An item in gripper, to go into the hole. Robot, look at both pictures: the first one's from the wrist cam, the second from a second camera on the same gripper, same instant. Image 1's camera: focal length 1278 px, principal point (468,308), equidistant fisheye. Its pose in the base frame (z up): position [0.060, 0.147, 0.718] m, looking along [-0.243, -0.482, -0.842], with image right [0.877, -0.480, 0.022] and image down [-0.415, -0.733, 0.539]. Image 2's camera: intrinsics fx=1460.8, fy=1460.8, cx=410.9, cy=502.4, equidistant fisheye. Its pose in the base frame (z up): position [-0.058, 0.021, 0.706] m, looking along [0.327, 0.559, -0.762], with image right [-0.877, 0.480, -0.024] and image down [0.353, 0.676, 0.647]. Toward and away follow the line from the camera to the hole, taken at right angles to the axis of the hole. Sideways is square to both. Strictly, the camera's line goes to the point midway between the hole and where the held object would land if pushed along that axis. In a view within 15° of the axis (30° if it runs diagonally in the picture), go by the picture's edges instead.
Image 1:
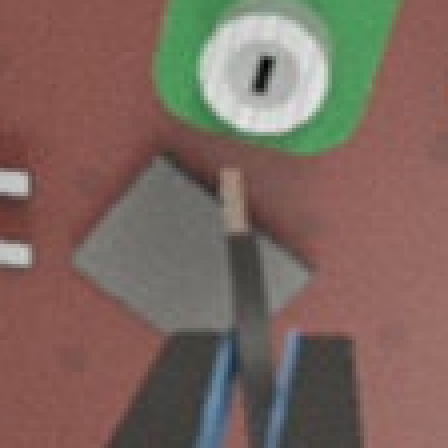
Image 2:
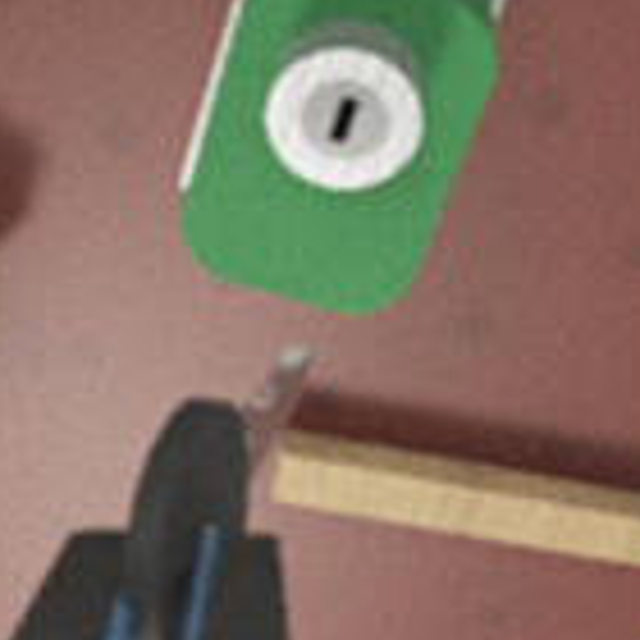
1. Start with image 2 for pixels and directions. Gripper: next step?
Tilt the item's rear end 12° right and 4° away from the camera, pivoting on its tip. Twist it 17° clockwise, as seen from its rear end. Move the item 1 mm right and 6 mm towards the camera. Then guide it straight in.
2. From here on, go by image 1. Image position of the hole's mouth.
(263,75)
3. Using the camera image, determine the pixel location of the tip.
(229,180)
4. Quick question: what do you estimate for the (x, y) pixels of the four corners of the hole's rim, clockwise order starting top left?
(260,53), (276,57), (265,96), (249,92)
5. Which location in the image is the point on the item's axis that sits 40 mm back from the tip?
(257,380)
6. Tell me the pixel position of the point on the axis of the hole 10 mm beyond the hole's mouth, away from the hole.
(255,98)
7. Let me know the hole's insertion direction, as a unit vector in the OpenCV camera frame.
[-0.02, -0.54, 0.84]
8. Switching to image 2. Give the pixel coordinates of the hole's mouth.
(343,120)
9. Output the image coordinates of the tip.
(298,356)
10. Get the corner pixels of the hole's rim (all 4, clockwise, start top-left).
(342,94), (361,100), (345,145), (326,139)
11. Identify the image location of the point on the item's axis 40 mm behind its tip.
(174,566)
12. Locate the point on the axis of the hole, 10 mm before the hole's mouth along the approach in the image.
(339,152)
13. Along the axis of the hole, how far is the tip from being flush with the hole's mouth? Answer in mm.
50 mm
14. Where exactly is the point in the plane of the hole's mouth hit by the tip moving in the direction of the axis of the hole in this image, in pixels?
(329,156)
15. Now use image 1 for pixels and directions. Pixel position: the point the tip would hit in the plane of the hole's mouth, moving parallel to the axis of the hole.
(273,43)
